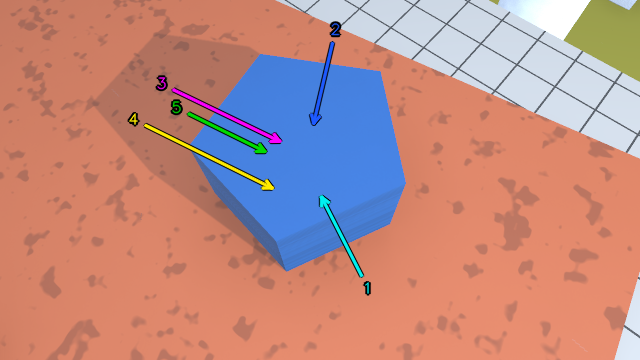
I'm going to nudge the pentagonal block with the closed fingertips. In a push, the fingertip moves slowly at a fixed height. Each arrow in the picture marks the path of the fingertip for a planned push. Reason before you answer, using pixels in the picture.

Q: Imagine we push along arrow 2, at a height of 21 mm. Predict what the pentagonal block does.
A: Center of mass: [304, 160]
Path: [332, 43] to [313, 123]
The line of the push goes through the center of mass.
That leaves almost no lever to turn it.
Answer: It slides along with almost no turn.
